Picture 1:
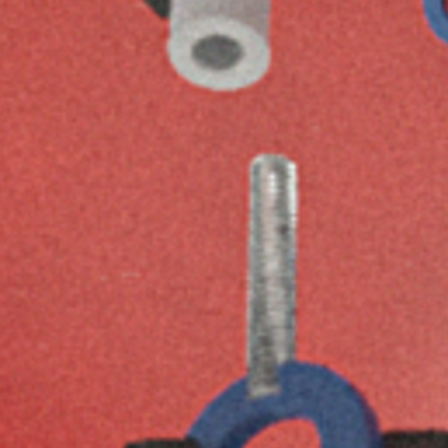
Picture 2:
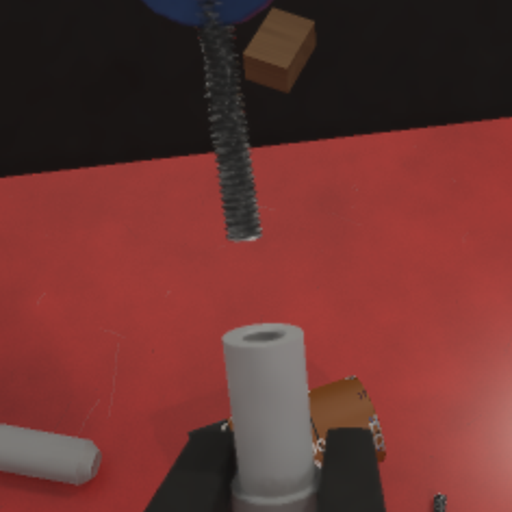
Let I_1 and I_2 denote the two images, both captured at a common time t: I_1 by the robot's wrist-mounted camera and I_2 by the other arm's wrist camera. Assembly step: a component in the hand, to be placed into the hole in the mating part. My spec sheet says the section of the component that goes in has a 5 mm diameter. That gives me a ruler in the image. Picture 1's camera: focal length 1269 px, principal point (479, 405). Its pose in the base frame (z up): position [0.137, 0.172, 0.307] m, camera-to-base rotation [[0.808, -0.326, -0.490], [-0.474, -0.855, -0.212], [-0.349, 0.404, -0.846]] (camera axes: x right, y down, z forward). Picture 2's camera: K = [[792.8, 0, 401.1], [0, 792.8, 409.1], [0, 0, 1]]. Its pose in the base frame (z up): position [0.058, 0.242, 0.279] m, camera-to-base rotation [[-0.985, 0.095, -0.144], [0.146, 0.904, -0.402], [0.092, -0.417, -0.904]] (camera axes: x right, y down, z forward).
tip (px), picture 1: (273, 167)
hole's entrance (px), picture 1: (219, 55)
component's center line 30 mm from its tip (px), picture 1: (271, 411)
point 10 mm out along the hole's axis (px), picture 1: (216, 127)
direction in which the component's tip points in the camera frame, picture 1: [-0.08, -0.86, 0.51]
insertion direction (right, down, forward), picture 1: [-0.07, -0.88, 0.47]
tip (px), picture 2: (244, 238)
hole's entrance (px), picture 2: (262, 334)
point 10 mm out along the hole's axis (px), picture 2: (254, 259)
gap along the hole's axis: 11.5 mm
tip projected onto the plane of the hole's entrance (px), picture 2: (253, 320)
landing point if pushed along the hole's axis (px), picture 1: (274, 85)
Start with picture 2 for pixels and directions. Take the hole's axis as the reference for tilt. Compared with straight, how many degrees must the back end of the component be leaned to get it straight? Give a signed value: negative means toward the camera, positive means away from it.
+2°
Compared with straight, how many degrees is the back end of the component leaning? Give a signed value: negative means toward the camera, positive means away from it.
-2°
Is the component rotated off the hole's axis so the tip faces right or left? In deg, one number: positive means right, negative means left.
2
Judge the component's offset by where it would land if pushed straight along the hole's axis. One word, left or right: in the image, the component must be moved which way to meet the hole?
right
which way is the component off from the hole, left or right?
left
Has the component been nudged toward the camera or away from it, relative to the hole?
Away from it
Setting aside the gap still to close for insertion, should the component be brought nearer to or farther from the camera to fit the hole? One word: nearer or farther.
nearer
